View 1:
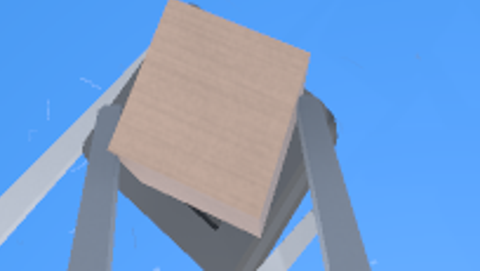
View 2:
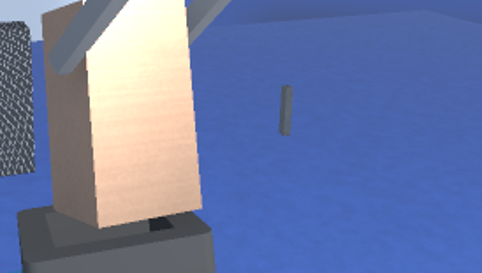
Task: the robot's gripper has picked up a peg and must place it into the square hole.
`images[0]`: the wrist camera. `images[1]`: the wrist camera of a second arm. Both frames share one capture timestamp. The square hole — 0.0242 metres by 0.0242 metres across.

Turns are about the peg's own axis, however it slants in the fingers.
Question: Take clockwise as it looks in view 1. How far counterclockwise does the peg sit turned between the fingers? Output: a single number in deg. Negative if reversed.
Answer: -24.6
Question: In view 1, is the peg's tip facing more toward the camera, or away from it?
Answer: Away
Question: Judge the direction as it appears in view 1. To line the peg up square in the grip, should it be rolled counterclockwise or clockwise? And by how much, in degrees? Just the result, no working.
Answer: Counterclockwise, 24.6°
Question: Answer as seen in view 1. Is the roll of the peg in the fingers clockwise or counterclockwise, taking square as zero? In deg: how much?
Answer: Clockwise, 24.6°
